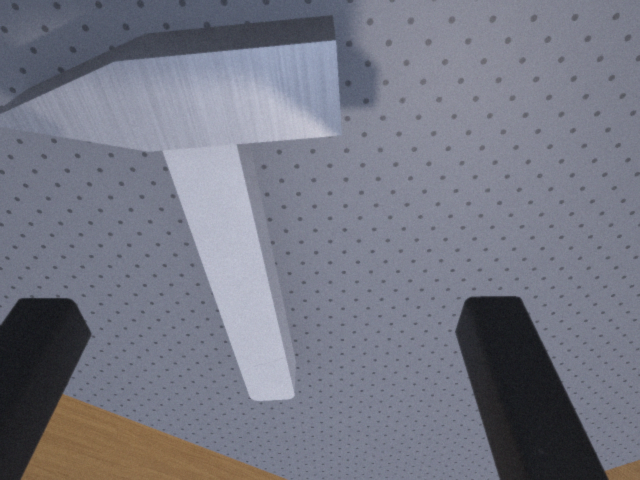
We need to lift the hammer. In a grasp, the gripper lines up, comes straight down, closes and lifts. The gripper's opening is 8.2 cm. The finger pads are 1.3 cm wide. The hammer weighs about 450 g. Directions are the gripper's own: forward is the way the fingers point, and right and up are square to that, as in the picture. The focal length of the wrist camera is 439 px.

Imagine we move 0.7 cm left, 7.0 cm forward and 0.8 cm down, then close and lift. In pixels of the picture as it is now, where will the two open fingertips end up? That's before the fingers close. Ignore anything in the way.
(153, 178) and (385, 177)

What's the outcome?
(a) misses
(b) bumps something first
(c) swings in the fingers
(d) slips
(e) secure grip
c
